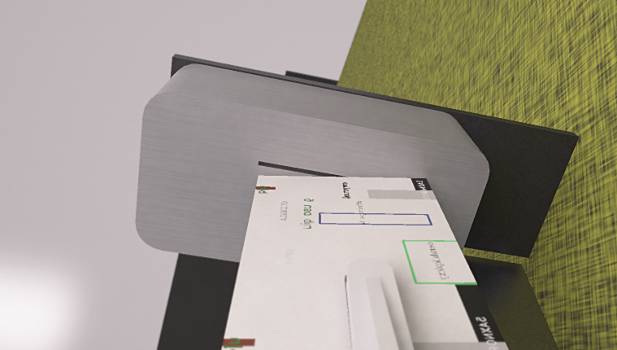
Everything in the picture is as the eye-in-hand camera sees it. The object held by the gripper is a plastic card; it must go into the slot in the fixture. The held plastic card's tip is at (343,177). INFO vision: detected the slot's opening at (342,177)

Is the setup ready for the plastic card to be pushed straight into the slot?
No. Twist the plastic card 10° clockwise, as seen from its back end. Then slide it straight in.
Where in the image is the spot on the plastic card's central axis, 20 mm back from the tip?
(347,206)
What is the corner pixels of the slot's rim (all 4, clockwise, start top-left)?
(261,161), (421,189), (420,193), (261,165)
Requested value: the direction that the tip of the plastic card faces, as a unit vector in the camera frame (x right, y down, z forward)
[-0.05, -0.42, 0.91]
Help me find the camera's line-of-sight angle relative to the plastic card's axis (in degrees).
24
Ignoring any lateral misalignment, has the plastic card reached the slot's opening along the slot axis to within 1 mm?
Yes
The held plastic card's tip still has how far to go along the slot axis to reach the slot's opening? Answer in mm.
0 mm
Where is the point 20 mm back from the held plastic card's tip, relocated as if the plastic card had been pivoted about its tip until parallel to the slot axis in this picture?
(347,206)
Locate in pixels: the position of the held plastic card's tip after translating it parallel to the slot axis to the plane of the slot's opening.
(343,177)
